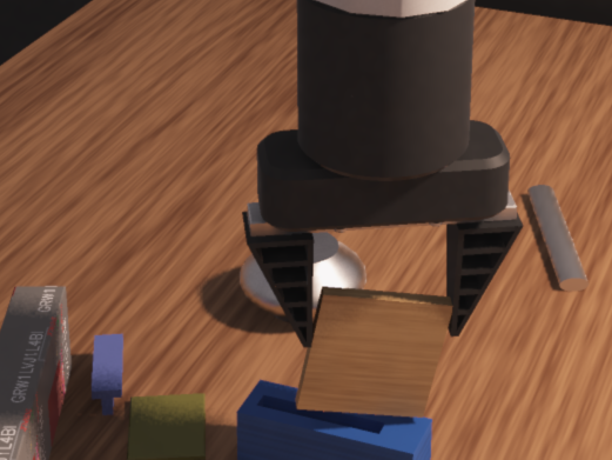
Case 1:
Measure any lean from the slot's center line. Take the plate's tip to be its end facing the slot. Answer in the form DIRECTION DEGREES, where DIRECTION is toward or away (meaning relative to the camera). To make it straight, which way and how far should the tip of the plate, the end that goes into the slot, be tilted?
toward 3.0

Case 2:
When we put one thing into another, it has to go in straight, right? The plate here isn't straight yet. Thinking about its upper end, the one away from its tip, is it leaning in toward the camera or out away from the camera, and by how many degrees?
In toward the camera, 3.0 degrees.

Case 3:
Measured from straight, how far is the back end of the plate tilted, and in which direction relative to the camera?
3.0°, toward the camera

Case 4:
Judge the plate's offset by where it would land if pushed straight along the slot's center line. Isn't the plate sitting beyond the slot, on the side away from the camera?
No

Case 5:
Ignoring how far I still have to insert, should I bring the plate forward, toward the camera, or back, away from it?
I should bring it back.

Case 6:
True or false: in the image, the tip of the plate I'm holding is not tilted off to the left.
False

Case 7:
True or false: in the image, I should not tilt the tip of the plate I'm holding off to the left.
True

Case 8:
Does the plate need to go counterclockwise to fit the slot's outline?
No

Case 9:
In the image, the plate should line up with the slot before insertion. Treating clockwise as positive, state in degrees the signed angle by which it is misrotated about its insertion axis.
-28.4°

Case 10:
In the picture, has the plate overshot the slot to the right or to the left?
It has overshot to the right.

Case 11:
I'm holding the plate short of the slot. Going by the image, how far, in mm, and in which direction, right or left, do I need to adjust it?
14.9 mm, left

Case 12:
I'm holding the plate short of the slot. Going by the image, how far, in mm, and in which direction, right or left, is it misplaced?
14.9 mm, right
